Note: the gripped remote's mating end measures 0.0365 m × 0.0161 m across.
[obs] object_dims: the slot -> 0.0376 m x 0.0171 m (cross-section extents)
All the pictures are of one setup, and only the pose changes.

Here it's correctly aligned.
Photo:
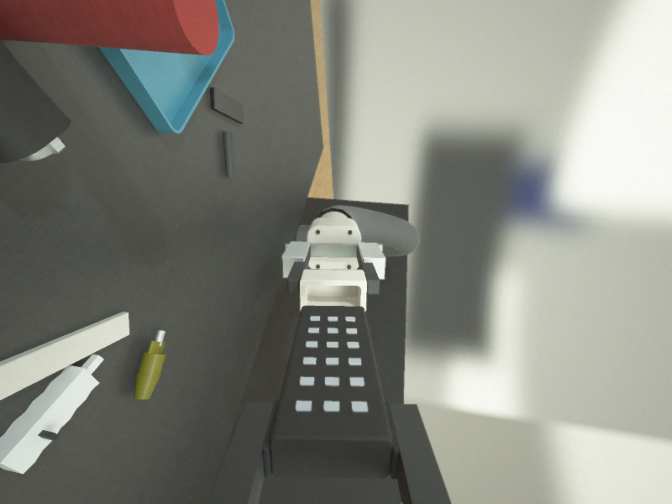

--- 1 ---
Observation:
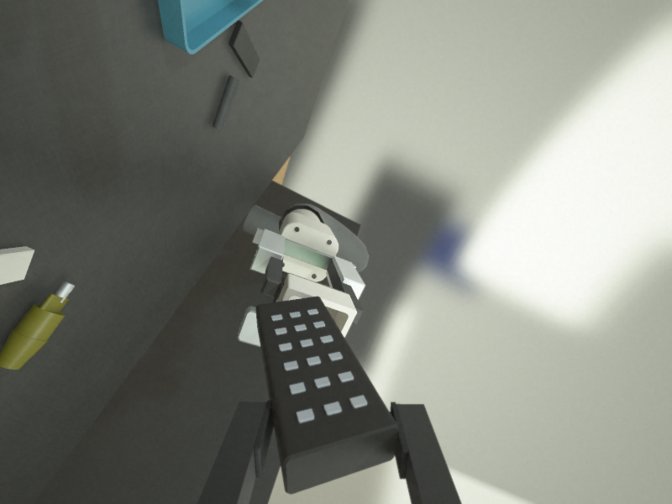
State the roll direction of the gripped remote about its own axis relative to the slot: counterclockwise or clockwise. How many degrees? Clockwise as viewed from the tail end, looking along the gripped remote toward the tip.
24 degrees counterclockwise

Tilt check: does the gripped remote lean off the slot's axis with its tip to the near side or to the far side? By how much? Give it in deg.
3 degrees to the near side

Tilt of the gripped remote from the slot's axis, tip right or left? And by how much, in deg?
11 degrees left

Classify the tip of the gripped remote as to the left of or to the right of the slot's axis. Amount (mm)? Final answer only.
15 mm left

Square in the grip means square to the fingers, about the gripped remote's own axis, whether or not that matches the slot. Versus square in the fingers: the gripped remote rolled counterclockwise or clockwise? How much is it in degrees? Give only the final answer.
0 degrees
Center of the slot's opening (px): (315, 317)
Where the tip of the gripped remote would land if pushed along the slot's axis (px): (289, 308)

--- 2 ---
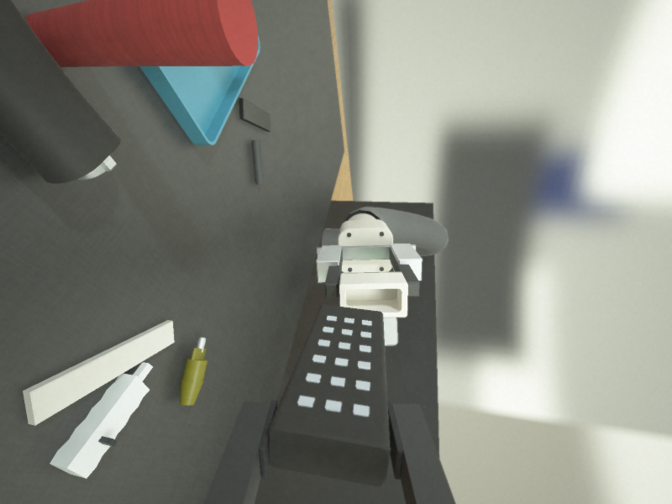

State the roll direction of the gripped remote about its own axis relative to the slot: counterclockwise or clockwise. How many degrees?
6 degrees clockwise

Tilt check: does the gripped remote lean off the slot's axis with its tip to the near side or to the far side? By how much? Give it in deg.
1 degree to the far side

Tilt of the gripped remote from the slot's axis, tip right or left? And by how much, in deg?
4 degrees right

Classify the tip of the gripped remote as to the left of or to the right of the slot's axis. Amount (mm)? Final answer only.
15 mm left

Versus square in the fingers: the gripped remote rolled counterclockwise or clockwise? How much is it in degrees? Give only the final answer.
3 degrees clockwise
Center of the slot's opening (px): (373, 300)
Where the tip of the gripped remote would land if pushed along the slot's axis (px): (350, 300)

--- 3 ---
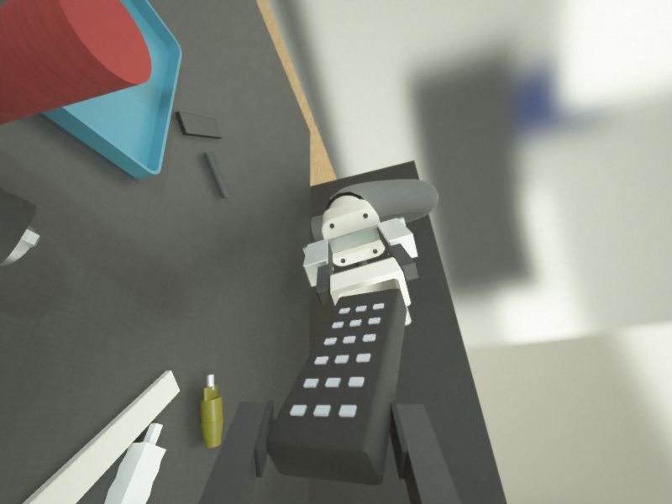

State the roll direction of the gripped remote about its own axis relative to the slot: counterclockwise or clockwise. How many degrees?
2 degrees counterclockwise

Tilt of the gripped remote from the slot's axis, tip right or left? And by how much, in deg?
19 degrees right

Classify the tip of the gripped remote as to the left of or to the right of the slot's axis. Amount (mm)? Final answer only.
0 mm

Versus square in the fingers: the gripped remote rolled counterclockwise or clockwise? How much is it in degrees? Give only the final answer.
21 degrees counterclockwise
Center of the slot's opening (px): (370, 298)
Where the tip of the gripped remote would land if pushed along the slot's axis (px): (368, 293)

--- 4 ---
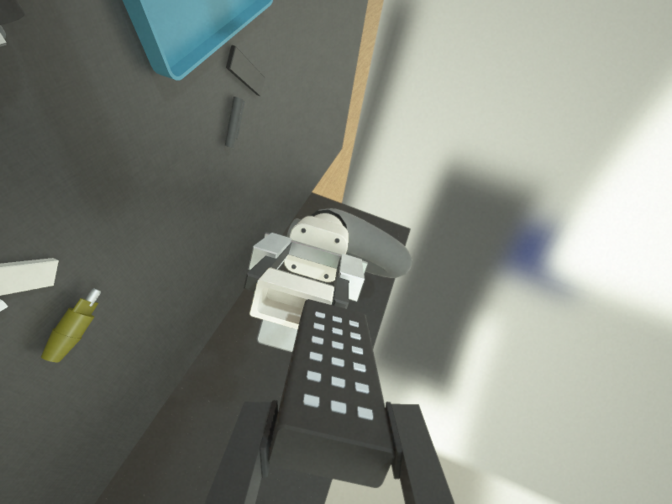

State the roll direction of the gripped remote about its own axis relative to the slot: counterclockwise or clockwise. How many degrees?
0 degrees

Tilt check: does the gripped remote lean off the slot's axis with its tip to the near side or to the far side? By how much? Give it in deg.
0 degrees

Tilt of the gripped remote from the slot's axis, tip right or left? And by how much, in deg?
3 degrees left

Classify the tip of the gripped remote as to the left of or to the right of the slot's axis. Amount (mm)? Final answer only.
25 mm right

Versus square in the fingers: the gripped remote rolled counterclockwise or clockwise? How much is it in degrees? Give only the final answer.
15 degrees clockwise
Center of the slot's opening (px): (290, 308)
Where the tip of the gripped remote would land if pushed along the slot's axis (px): (332, 316)

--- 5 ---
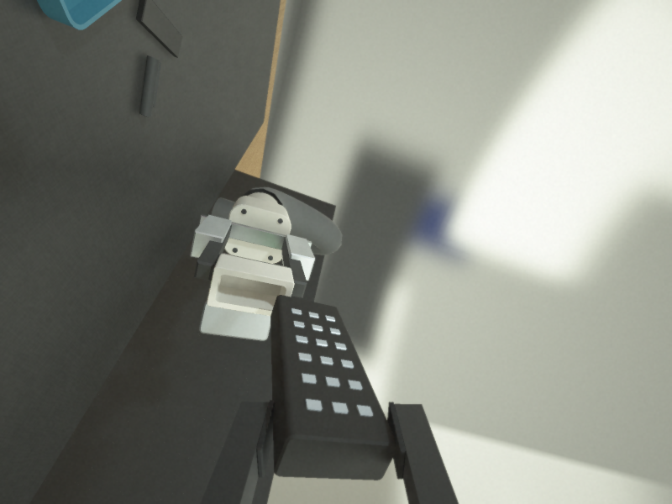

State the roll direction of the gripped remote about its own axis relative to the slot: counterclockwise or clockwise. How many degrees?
2 degrees clockwise

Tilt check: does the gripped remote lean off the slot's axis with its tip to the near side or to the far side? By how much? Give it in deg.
0 degrees

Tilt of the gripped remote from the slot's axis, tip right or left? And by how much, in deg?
0 degrees

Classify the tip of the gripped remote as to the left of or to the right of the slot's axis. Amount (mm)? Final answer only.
29 mm right

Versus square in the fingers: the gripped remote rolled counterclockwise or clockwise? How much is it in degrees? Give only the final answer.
19 degrees clockwise
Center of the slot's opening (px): (251, 293)
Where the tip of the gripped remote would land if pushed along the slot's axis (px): (302, 305)

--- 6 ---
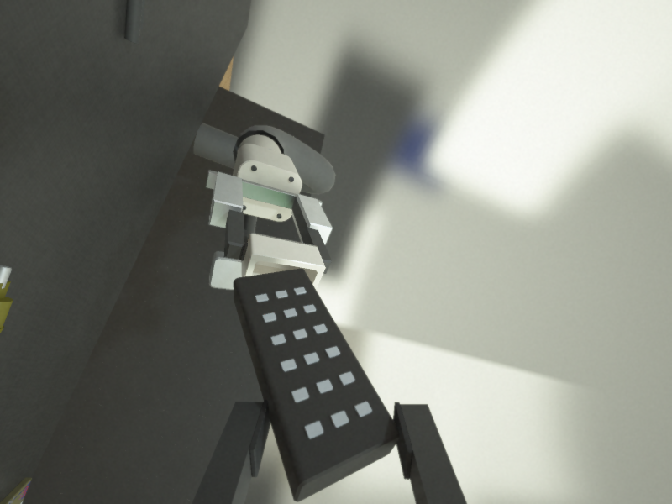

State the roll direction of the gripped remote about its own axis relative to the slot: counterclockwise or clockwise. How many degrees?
12 degrees counterclockwise

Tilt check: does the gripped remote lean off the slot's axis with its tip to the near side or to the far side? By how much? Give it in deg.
5 degrees to the near side

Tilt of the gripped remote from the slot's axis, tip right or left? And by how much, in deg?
11 degrees left

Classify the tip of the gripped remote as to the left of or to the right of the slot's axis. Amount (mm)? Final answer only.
9 mm left

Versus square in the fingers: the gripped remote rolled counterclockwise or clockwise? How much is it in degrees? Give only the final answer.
11 degrees clockwise
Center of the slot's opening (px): (284, 277)
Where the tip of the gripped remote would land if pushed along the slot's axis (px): (266, 263)

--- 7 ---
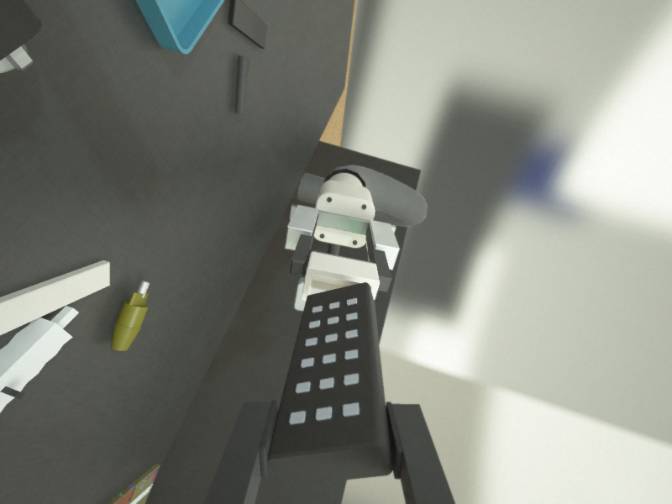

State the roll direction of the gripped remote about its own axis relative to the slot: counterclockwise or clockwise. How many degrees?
28 degrees counterclockwise

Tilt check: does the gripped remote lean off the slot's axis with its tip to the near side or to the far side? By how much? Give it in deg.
0 degrees

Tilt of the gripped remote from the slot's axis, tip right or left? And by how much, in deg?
1 degree right

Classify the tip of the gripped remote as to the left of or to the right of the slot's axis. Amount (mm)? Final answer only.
1 mm right

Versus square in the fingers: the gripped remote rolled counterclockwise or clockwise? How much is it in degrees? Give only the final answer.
18 degrees counterclockwise
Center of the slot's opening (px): (339, 291)
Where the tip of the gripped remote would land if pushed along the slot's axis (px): (341, 286)
